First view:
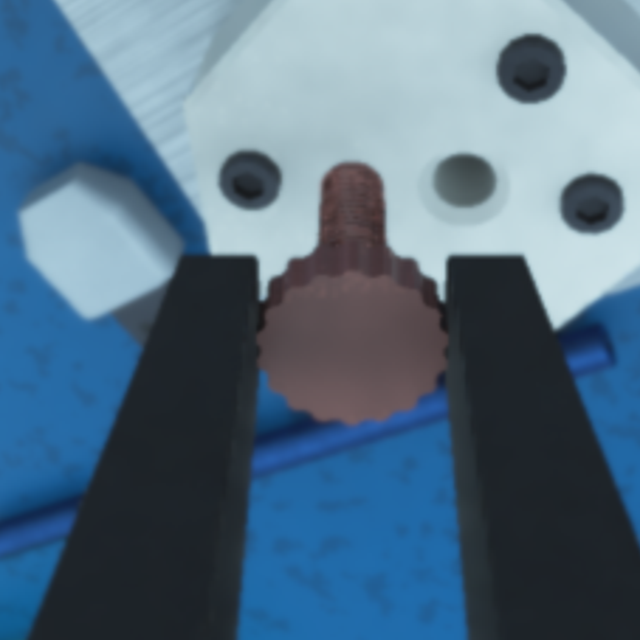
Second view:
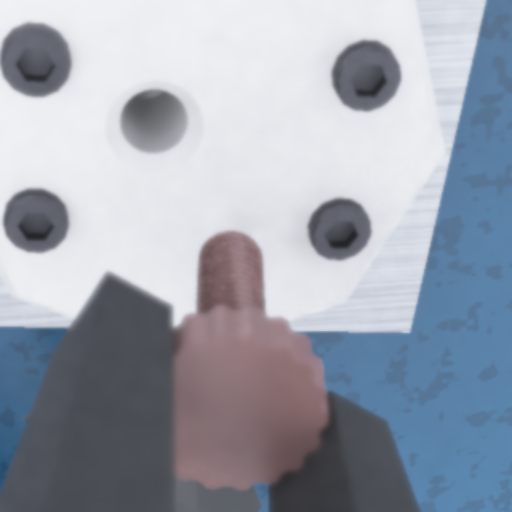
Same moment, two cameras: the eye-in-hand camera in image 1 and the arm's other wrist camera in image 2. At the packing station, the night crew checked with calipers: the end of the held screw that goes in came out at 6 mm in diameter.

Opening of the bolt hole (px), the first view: (463, 188)
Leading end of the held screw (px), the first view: (352, 188)
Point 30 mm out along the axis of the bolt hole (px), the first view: (447, 394)
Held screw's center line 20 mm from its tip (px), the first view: (352, 319)
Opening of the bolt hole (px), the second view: (154, 127)
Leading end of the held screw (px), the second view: (230, 258)
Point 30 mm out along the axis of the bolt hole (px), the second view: (185, 307)
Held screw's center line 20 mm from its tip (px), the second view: (231, 385)
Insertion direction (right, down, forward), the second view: [-0.12, -0.63, 0.77]
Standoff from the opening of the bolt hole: 8.3 mm
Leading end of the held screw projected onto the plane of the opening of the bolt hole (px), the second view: (219, 214)
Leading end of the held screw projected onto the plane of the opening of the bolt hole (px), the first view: (362, 141)
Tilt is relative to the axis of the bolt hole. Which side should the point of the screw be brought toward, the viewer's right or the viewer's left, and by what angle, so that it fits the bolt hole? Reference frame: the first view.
The viewer's right, 6°
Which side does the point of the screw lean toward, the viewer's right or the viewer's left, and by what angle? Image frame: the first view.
The viewer's left, 6°
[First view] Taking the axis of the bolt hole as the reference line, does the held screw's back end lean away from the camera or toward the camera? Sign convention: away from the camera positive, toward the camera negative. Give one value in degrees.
-3
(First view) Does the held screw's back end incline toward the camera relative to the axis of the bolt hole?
Yes
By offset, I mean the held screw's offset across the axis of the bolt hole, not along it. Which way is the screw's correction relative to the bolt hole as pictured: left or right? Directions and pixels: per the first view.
Right
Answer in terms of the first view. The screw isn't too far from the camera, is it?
No, it isn't.
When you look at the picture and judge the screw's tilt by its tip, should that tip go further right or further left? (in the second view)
The tip should go further left.
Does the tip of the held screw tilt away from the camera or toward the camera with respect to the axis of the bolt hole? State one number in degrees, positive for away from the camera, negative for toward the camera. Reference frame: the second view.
3
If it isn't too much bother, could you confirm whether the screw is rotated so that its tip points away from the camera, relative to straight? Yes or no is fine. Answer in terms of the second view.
Yes
